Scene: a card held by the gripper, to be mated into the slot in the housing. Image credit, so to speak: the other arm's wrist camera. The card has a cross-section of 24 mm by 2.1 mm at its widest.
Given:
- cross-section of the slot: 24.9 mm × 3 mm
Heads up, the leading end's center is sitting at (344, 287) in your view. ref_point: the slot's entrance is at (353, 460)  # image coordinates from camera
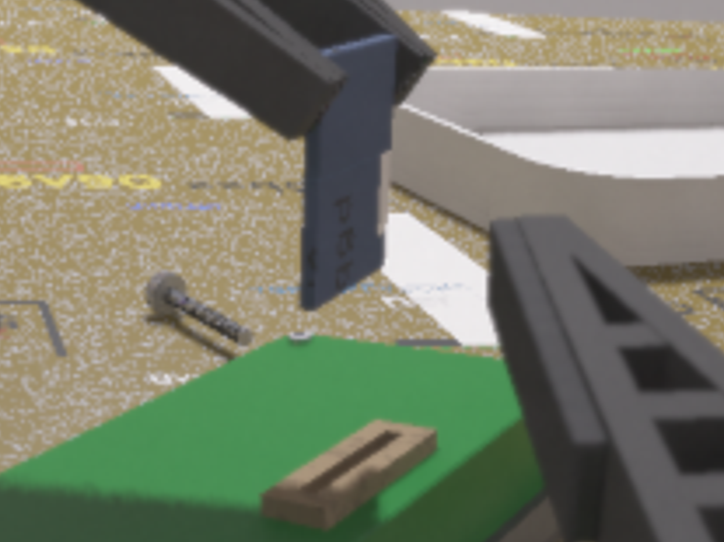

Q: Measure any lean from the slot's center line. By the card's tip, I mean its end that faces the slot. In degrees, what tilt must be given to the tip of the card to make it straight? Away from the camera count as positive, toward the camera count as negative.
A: -3°
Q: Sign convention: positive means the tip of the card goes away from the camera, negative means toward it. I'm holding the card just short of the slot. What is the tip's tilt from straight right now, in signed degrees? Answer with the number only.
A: 3
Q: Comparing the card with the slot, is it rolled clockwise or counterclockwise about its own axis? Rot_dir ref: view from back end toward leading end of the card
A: counterclockwise
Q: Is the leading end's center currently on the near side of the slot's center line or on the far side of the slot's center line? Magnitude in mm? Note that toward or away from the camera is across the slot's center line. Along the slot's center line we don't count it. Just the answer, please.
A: 0.9 mm to the far side
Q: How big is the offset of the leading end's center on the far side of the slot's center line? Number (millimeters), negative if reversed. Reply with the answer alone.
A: 0.9
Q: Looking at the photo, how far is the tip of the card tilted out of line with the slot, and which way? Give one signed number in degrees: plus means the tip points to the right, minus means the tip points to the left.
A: -4°
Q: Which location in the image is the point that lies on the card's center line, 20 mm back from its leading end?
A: (350, 138)
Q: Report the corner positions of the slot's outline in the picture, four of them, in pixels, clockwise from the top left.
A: (296, 490), (386, 430), (405, 433), (315, 494)
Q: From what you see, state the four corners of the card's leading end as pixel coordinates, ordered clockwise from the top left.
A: (299, 310), (371, 265), (385, 267), (314, 312)
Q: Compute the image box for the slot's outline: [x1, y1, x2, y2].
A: [296, 430, 405, 494]
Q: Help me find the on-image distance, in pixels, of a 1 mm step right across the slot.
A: 7.4
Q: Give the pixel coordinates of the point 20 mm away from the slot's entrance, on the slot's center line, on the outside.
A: (348, 318)
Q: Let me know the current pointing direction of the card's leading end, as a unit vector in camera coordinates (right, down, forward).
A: [-0.01, 0.96, 0.28]
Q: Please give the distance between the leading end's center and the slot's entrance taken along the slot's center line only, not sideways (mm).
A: 24.1
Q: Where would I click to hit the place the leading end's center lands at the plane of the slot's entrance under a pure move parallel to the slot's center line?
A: (350, 457)
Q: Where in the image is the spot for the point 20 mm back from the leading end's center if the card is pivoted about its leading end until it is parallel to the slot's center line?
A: (338, 137)
